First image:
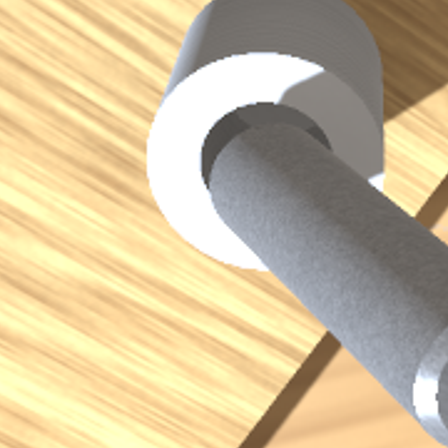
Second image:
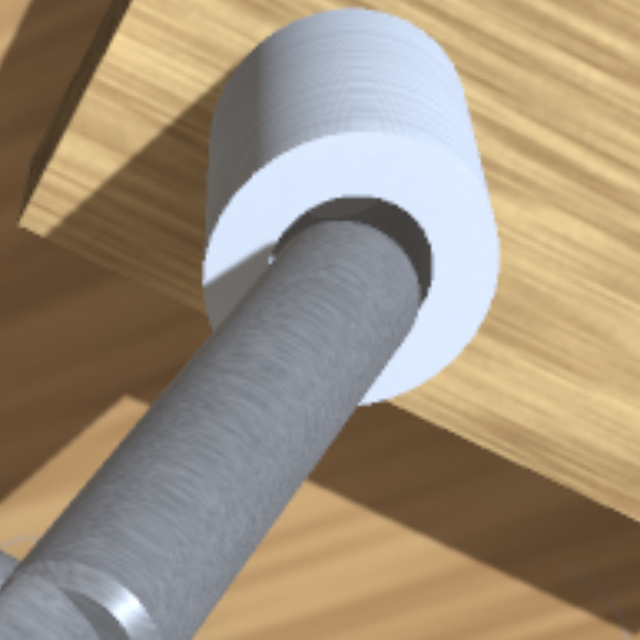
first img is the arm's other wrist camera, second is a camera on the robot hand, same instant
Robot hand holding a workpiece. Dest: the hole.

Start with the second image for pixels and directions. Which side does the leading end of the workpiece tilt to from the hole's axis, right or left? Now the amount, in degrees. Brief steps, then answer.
Leading end at (349, 286)
30 mm back along its center line: (167, 522)
If it were straight, that would be at (368, 508)
The difference has a component of 203.5 px left
At about 19.2 px/mm, that's 203.5 / 19.2 = 10.6 mm
Its tail end leans asin(10.6 / 30) = 21° that way, so its leading end points right
Final answer: right, 21°
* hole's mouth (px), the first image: (267, 164)
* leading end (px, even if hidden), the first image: (267, 178)
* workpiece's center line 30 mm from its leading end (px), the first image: (411, 309)
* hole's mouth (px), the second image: (349, 274)
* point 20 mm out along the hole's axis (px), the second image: (361, 409)
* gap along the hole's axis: 2.7 mm
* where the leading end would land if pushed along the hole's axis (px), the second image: (347, 270)
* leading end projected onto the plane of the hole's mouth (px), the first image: (268, 167)
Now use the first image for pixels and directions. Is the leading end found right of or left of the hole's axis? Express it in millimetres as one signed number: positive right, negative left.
0.1
